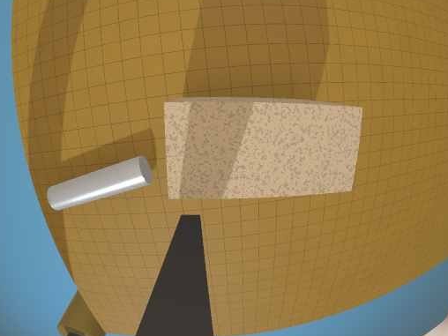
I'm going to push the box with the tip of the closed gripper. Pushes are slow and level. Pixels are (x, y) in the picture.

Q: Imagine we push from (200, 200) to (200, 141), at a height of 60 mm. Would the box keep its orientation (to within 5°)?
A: No
